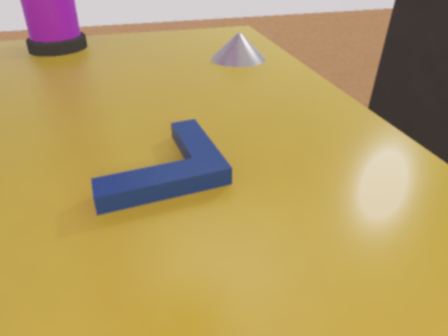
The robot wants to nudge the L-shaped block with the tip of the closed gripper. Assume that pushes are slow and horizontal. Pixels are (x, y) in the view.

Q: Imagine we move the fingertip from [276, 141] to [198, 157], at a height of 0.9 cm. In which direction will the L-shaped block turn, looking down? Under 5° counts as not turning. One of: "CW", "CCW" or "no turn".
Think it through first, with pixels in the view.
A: In the view, it goes mostly left.
The center of mass is at [176, 165].
The push's line passes through the center of mass.
Pushing left, through the center of mass, slides it with almost no turn.
Answer: no turn
